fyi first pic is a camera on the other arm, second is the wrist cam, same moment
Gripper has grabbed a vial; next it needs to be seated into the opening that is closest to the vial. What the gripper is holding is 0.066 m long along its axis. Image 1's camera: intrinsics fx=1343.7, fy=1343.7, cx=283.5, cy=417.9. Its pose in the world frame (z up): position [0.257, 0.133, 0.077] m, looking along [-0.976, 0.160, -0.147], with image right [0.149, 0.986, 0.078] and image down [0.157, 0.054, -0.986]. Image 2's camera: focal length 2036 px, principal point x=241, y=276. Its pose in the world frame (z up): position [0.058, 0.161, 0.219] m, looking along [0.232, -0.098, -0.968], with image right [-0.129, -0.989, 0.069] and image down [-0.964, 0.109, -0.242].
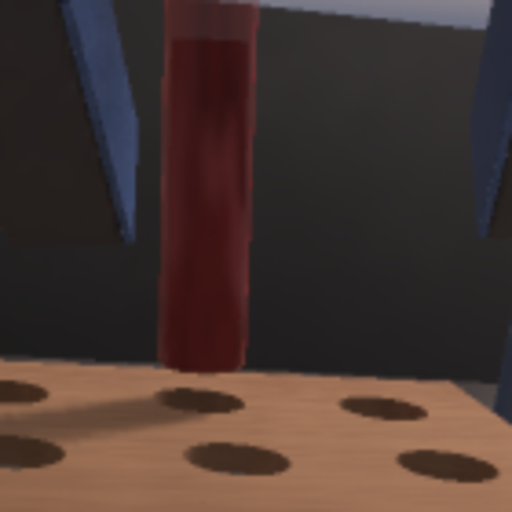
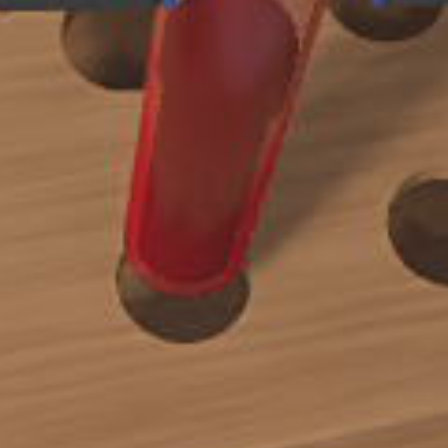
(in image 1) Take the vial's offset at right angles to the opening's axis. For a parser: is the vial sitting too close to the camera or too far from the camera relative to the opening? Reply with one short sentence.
It is too close to the camera.
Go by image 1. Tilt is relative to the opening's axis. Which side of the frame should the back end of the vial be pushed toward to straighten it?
Right
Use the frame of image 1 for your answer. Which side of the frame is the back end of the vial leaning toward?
Left
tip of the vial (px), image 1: x=201, y=365
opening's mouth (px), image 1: x=198, y=400
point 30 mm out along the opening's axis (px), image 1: x=222, y=147
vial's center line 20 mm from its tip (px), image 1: x=206, y=194
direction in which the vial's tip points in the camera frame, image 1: [-0.04, 0.97, 0.24]
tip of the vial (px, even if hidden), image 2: x=184, y=241
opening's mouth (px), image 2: x=184, y=279
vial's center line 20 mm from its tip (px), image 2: x=207, y=144
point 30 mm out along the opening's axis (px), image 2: x=191, y=128
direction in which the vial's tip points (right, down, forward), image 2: [-0.11, 0.33, 0.94]
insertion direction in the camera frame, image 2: [-0.04, 0.35, 0.94]
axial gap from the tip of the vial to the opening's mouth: 4.6 mm
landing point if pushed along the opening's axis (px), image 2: x=183, y=261
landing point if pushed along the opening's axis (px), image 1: x=198, y=403
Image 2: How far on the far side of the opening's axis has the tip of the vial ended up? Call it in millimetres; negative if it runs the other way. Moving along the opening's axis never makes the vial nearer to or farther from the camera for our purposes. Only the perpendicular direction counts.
1.6
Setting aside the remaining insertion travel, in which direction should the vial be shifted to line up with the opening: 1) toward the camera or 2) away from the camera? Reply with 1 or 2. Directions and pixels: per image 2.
1
